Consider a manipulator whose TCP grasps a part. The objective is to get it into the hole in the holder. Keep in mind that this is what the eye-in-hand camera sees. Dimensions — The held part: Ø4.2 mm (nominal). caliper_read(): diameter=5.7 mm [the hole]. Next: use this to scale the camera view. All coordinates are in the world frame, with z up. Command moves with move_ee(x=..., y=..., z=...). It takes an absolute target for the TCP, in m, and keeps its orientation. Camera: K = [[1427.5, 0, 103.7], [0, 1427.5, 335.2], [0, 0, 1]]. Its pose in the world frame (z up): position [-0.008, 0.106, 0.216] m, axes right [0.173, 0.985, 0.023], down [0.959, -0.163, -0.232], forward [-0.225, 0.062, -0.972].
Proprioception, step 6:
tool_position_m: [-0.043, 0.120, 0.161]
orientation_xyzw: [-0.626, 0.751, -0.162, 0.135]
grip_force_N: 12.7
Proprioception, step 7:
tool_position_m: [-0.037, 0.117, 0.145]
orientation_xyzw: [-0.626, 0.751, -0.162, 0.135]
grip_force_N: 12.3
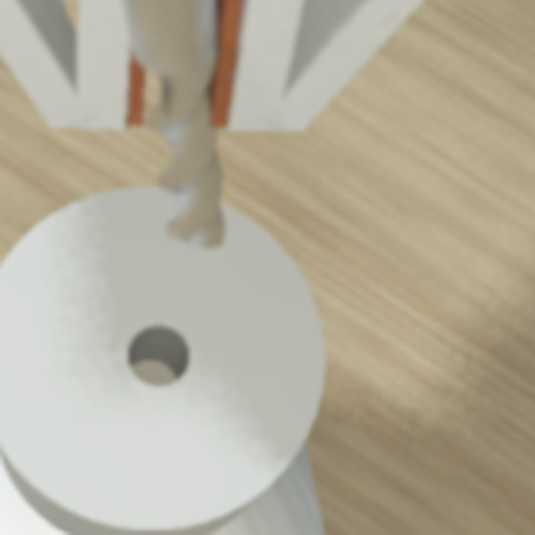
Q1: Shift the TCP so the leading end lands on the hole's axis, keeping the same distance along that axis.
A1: move_ee(x=-0.035, y=0.116, z=0.145)
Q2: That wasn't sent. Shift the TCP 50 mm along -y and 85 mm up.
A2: move_ee(x=-0.037, y=0.067, z=0.230)
